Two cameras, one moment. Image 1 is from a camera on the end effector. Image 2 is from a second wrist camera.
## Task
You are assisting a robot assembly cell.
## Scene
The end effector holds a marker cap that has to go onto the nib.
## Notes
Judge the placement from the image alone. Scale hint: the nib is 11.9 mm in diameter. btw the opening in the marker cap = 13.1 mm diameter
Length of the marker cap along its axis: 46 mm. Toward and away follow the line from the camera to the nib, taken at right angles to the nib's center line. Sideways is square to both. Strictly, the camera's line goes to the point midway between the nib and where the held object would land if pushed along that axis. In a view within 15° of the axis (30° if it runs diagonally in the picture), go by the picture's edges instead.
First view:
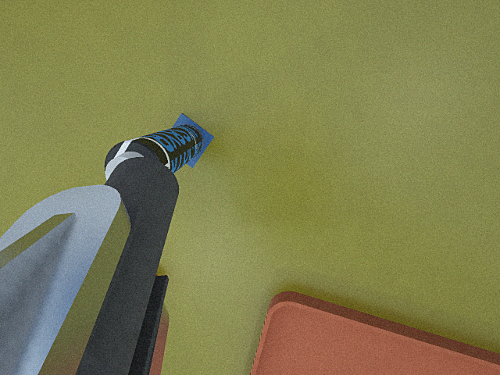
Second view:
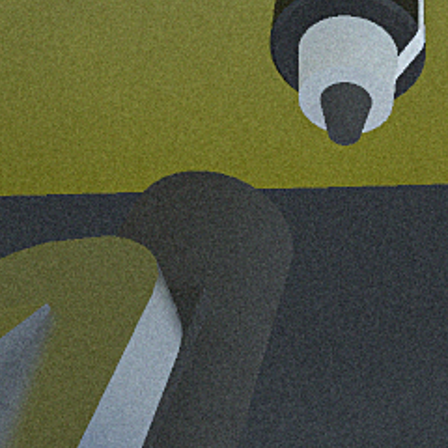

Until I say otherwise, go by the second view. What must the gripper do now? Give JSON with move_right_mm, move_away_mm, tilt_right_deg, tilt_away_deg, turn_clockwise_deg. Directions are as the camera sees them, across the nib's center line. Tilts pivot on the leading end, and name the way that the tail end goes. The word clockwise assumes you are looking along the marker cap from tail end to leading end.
{"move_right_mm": 12.4, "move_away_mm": -4.2, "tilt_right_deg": 7, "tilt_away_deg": 19, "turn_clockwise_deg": 0}
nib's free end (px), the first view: [115, 178]
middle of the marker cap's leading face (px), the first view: [145, 185]
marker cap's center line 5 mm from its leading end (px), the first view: [140, 197]
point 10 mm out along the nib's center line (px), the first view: [99, 186]
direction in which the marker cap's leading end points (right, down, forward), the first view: [0.00, -0.56, 0.83]
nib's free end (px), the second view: [344, 134]
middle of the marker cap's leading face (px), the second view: [212, 239]
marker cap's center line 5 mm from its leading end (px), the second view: [199, 268]
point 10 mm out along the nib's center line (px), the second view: [340, 204]
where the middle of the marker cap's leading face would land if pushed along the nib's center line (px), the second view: [228, 144]
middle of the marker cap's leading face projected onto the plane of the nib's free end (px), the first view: [160, 174]

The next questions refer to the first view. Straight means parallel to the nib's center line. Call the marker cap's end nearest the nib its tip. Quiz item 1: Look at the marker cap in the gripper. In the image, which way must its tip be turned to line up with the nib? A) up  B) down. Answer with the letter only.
B

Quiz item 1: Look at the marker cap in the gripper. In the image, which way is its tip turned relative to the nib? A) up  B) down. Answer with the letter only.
A
